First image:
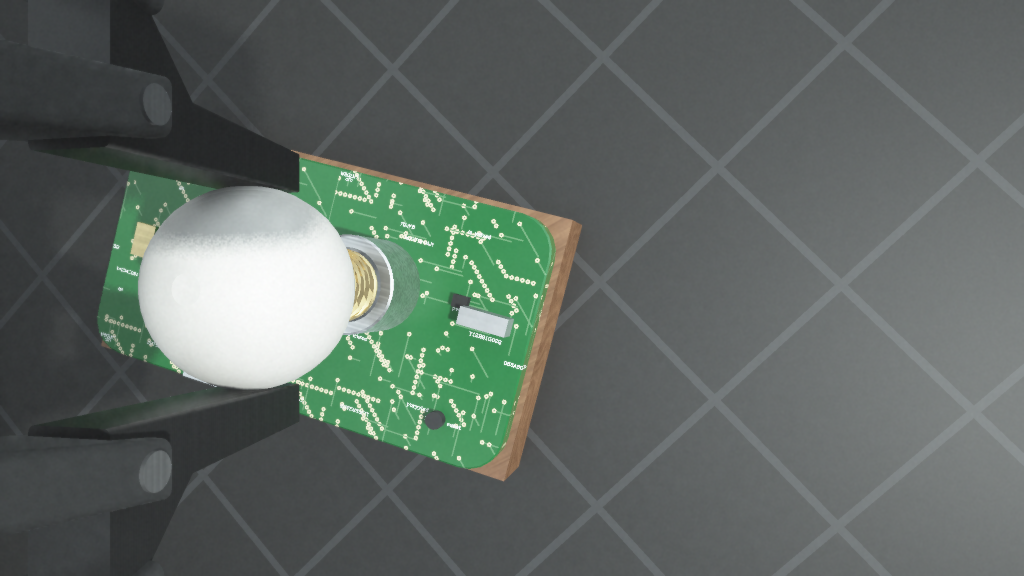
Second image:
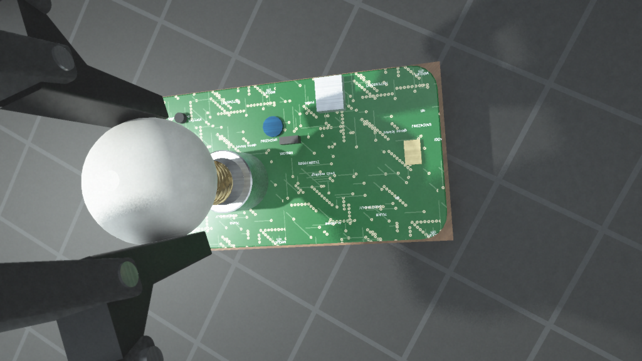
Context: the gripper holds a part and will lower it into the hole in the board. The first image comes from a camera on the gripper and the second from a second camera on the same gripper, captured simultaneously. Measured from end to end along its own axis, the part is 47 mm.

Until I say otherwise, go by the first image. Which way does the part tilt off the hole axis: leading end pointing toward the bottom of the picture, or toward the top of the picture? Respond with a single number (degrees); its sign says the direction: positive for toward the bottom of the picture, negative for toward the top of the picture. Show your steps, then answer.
Leading end at x=345, y=285
30 mm back along its center line: x=258, y=287
If it were straight, that would be at x=257, y=284
The difference has a component of 3.2 px toward the bottom of the picture
At about 6.54 px/mm, that's 3.2 / 6.54 = 0.5 mm
Its tail end leans asin(0.5 / 30) = 1° that way, so its leading end points toward the top of the picture
Final answer: -1
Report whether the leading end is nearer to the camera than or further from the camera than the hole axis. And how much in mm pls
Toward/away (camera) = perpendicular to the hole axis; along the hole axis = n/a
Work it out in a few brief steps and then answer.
The first image: leading end at x=345, y=285, hole at x=345, y=284
The second image: leading end at x=213, y=182, hole at x=222, y=181
Let g be the gap along the axis, d the offset away from the first image's camera, and s the offset downward in the first image
s ≈ 0.1 mm
In the first image it looks 0.0 mm out along the axis: 0.44 g + 0.9 d = 0.0
In the second image it looks 2.7 mm out along the axis: 0.42 g - 0.86 d + 0.29 s = 2.7
Solving: g = 3.2 mm, d = -1.6 mm
Final answer: nearer, 1.6 mm
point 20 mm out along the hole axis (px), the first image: x=293, y=284
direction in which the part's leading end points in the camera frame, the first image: [0.23, -0.02, 0.97]
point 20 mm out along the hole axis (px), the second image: x=190, y=181
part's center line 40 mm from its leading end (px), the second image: x=131, y=181
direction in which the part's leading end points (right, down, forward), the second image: [0.24, 0.02, 0.97]
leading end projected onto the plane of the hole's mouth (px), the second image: x=217, y=182
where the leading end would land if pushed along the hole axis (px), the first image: x=352, y=285
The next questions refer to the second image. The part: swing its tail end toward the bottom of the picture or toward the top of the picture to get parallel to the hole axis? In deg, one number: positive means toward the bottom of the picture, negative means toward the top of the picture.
1
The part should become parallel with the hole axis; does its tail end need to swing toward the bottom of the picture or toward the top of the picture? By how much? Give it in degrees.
down, 1°
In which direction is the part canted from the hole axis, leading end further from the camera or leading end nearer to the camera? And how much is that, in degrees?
0°
